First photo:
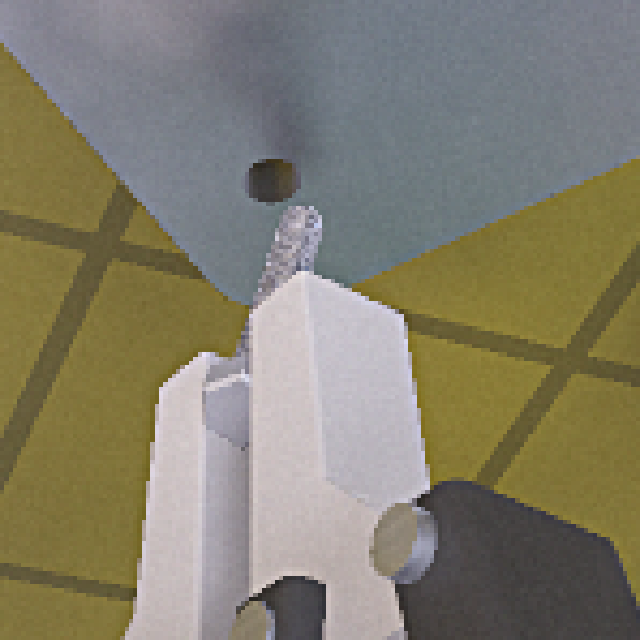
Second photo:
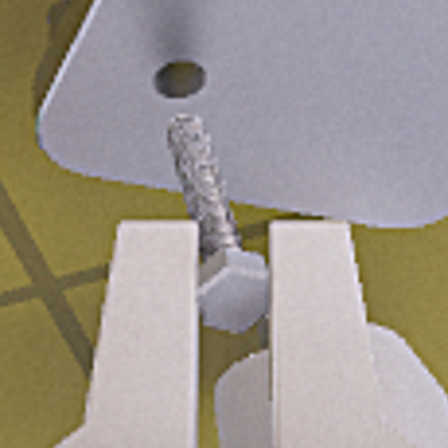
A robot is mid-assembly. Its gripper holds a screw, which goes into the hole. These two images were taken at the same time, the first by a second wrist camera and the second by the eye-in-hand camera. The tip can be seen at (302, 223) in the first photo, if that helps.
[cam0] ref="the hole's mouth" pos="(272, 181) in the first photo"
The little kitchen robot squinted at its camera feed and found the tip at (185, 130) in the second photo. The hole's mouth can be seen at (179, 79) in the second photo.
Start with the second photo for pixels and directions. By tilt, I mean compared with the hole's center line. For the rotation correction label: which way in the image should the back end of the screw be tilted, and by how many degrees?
Left, 4°
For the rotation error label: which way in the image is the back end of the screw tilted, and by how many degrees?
Right, 4°
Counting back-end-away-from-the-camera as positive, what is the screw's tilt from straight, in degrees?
-18 degrees
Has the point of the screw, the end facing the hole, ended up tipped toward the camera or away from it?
Away from it
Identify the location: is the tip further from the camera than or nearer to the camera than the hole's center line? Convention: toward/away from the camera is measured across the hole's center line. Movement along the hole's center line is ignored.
Further
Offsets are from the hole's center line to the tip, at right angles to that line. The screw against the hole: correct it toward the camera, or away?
toward the camera
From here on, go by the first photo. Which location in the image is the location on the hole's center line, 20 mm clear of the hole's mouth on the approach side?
(285, 340)
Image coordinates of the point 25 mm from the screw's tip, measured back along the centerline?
(251, 381)
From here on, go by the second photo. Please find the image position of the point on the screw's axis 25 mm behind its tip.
(228, 273)
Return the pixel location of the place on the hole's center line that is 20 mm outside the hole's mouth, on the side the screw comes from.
(205, 238)
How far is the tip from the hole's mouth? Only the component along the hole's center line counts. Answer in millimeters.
3.9 mm
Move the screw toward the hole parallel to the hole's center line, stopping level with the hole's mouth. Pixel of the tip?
(180, 101)
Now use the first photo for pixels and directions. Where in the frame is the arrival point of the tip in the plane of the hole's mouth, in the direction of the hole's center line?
(299, 194)
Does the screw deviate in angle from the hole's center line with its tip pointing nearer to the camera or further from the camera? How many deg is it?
Further, 14°
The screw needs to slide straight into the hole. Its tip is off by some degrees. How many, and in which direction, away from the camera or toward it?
14 degrees, away from the camera.
